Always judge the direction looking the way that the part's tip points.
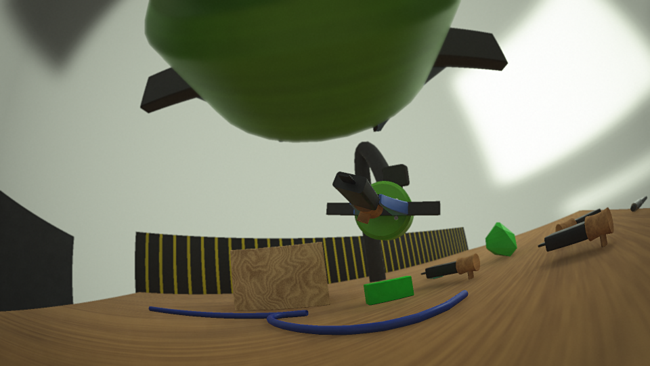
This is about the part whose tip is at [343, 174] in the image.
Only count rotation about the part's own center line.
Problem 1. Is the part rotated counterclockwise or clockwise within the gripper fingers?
Counterclockwise
